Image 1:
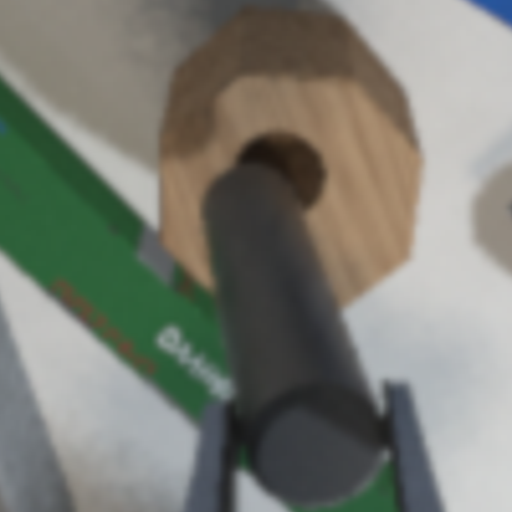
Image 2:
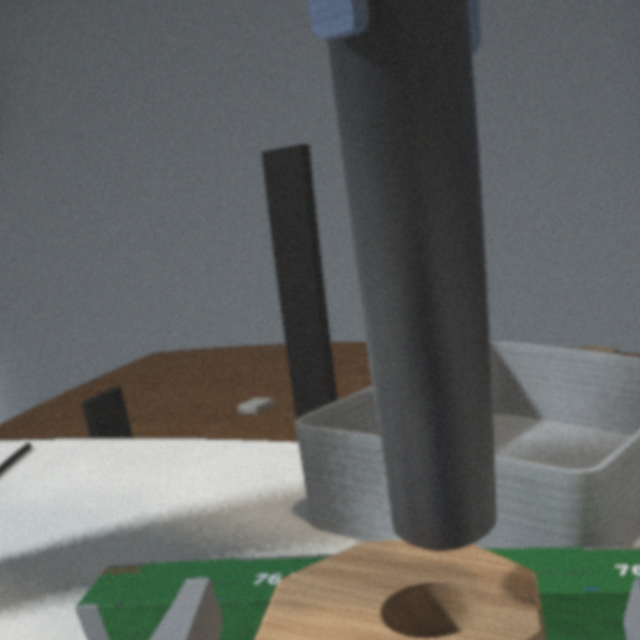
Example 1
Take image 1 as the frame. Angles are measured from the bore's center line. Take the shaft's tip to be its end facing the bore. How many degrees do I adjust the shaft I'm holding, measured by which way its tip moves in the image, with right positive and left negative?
7°
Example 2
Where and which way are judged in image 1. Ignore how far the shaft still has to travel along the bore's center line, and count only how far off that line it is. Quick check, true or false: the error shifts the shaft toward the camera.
False
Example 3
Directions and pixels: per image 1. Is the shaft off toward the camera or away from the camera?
away from the camera
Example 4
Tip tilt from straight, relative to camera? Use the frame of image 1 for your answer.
5° away from the camera.
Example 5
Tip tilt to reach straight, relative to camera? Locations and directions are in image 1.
5° toward the camera.
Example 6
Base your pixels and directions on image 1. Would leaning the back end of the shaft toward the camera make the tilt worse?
Yes
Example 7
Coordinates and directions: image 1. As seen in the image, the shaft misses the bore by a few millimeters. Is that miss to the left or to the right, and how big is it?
To the left, 7 mm
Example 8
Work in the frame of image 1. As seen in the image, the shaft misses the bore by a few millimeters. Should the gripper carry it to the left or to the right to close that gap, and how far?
To the right, 7 mm
